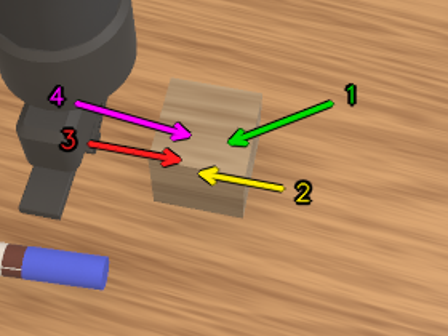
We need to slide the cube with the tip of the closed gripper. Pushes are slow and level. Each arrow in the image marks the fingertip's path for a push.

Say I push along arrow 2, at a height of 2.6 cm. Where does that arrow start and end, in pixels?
From [281, 188] to [201, 173]

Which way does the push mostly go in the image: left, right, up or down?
left

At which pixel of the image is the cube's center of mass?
[207, 148]

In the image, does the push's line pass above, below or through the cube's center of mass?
Below it

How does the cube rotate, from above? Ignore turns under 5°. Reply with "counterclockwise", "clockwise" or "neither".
clockwise
